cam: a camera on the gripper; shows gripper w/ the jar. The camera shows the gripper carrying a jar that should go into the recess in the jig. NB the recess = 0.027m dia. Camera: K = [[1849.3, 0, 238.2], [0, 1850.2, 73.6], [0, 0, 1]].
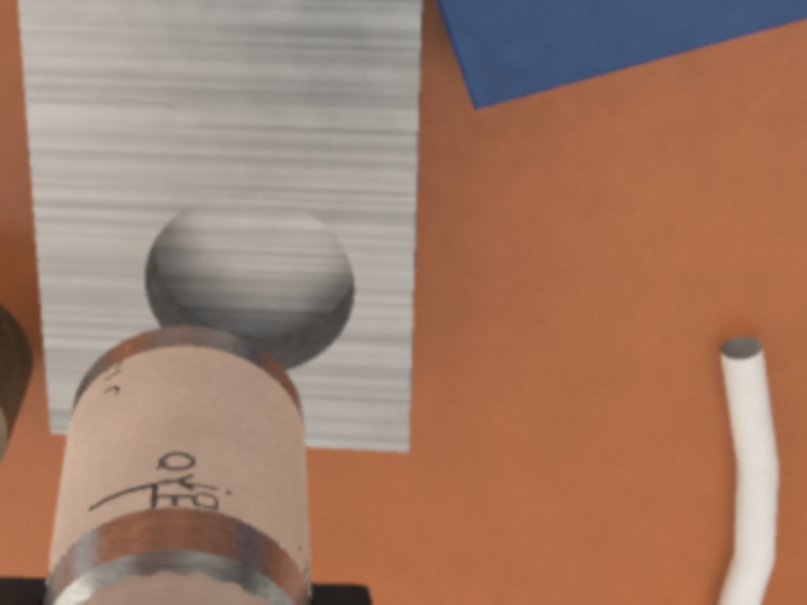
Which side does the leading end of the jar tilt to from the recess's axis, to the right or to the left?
left
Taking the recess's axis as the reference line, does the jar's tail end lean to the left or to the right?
right
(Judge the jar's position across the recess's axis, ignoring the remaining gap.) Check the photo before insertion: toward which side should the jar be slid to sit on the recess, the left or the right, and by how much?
The right, 4.0 mm
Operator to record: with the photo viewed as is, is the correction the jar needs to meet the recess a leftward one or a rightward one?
Rightward
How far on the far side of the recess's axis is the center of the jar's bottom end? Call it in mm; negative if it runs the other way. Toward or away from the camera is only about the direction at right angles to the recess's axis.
-8.8
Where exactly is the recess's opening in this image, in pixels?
[249, 286]
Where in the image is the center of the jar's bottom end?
[188, 412]
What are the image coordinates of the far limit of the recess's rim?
[231, 371]
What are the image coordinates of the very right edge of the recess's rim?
[352, 307]
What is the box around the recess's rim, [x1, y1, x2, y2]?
[144, 194, 353, 373]
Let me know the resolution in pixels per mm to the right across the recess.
7.9
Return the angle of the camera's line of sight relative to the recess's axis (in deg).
33.0
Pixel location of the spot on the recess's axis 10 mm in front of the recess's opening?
[240, 330]
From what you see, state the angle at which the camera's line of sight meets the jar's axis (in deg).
36.3
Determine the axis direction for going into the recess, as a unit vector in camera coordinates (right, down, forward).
[0.11, -0.44, 0.89]
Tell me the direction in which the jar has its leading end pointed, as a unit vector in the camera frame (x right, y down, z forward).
[0.01, -0.44, 0.90]
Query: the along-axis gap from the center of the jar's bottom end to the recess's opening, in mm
39.7
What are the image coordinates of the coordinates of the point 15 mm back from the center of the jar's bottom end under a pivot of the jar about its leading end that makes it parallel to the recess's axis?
[168, 502]
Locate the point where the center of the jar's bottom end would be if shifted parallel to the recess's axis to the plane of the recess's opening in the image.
[229, 221]
